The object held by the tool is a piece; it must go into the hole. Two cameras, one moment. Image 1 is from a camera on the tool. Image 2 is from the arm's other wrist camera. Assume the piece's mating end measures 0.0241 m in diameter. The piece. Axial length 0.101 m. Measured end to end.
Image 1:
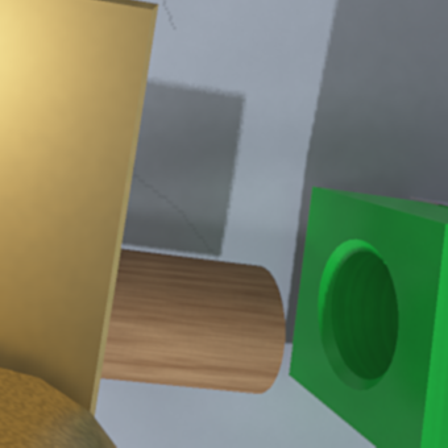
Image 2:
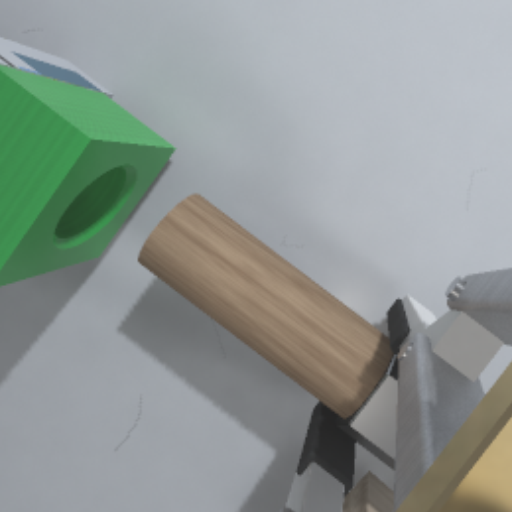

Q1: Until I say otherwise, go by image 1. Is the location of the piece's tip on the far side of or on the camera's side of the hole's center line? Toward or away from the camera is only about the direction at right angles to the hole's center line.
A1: Far side
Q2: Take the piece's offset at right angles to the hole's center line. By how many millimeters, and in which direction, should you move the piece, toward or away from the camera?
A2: 4.9 mm toward the camera
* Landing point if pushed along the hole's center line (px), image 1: (341, 337)
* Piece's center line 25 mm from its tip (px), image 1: (136, 314)
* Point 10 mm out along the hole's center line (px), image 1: (308, 306)
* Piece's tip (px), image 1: (256, 327)
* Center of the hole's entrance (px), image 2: (98, 206)
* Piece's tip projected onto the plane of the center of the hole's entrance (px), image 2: (117, 188)
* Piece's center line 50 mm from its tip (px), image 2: (315, 338)
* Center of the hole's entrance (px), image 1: (354, 312)
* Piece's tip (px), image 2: (170, 228)
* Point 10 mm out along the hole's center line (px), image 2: (127, 229)
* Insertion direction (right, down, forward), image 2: [-0.80, -0.60, 0.02]
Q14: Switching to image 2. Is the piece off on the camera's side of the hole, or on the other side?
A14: the other side
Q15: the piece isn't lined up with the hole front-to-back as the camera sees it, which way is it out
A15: back, away from the camera
